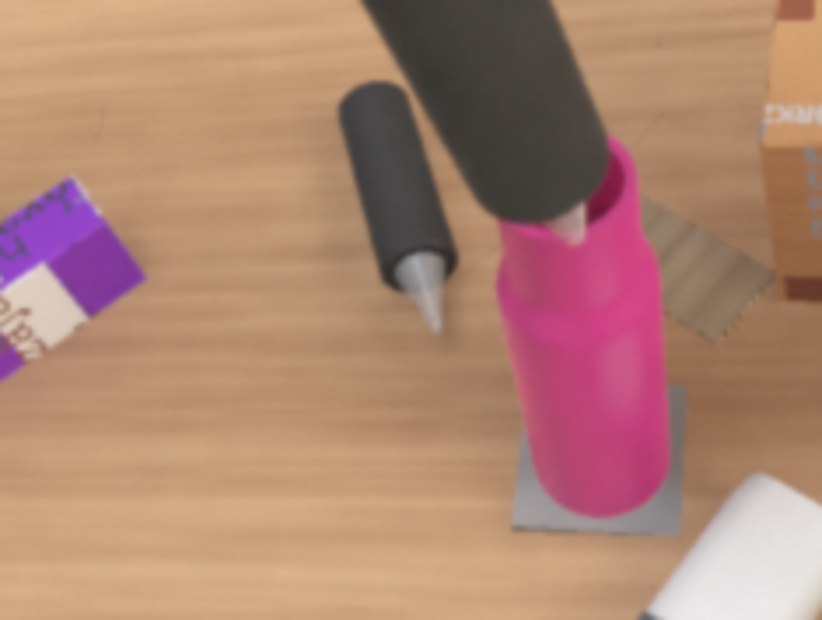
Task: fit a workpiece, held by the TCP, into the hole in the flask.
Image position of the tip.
(575,237)
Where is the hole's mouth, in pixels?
(563,180)
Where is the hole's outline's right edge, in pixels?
(624,172)
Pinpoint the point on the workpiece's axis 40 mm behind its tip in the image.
(487,59)
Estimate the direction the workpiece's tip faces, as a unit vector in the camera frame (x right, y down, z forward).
[0.30, 0.53, 0.80]
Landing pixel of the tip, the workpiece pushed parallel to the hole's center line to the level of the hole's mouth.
(585,313)
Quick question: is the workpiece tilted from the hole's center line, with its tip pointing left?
no
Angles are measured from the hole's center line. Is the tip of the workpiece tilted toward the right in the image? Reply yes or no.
yes
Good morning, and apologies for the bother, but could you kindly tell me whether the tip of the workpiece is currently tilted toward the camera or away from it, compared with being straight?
Away
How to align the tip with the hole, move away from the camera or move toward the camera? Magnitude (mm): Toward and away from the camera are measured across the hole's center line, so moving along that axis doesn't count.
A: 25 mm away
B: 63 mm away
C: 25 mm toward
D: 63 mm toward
A
